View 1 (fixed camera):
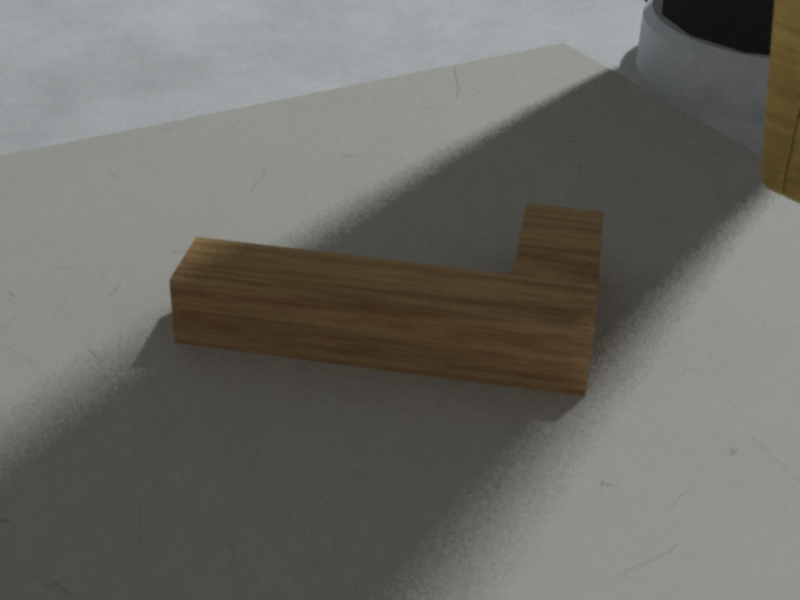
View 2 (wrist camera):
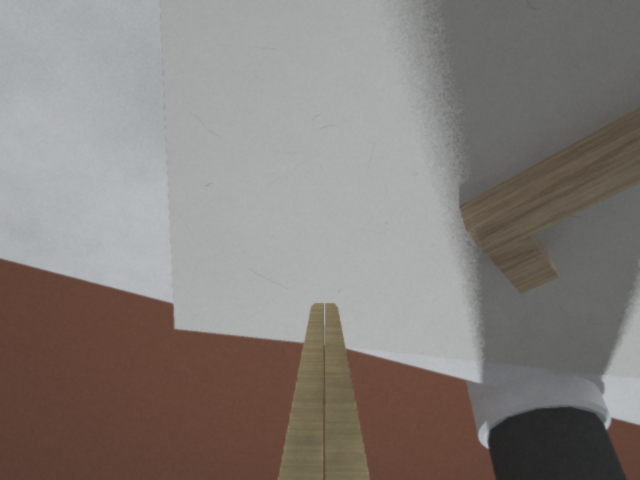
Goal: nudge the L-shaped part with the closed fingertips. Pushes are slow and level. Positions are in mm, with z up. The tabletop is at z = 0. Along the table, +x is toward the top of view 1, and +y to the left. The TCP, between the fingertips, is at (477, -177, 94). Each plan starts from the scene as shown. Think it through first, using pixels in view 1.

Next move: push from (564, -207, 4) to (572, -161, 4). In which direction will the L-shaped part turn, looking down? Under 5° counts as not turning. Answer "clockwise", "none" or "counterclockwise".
Center of mass: (432, 302)
Path: (745, 356) to (541, 331)
Looking along the push, its line passes 1 mm right of the center of mass.
That leaves almost no lever to turn it.
Answer: none

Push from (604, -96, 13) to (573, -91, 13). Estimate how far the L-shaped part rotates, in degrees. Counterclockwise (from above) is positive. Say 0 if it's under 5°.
Center of mass: (432, 302)
Path: (282, 226) to (248, 291)
Looking along the push, its line passes 42 mm right of the center of mass.
Pushing on the right turns it counterclockwise.
Answer: 16

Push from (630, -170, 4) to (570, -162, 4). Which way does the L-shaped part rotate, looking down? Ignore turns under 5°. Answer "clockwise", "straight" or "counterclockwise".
Center of mass: (432, 302)
Path: (554, 212) to (550, 334)
Looking along the push, its line passes 29 mm left of the center of mass.
Pushing on the left turns it clockwise.
Answer: clockwise

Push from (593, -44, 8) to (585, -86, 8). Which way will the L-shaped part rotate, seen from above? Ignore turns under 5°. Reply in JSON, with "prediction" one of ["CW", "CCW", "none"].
Center of mass: (432, 302)
Path: (71, 260) to (236, 280)
The line of the push goes through the center of mass.
That leaves almost no lever to turn it.
Answer: {"prediction": "none"}

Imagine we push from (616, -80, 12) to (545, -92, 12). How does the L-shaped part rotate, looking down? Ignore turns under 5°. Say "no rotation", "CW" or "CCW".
Center of mass: (432, 302)
Path: (226, 204) to (240, 366)
Looking along the push, its line passes 47 mm right of the center of mass.
Pushing on the right turns it counterclockwise.
Answer: CCW

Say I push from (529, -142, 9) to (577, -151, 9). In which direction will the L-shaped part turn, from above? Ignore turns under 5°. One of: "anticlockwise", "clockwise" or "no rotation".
Center of mass: (432, 302)
Path: (474, 429) to (500, 302)
Looking along the push, its line passes 16 mm right of the center of mass.
Pushing on the right turns it counterclockwise.
Answer: anticlockwise
